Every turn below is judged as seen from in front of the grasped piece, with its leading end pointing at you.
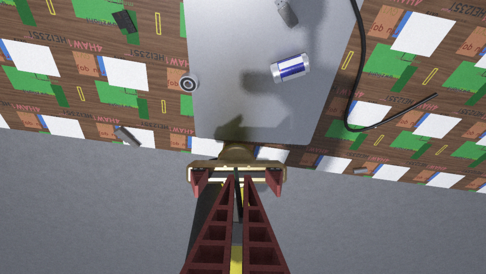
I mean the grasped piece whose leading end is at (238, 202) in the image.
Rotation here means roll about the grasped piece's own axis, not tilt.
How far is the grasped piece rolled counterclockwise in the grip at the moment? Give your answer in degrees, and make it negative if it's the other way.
-9.4

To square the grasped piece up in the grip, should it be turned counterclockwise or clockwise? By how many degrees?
Counterclockwise, 9.4°
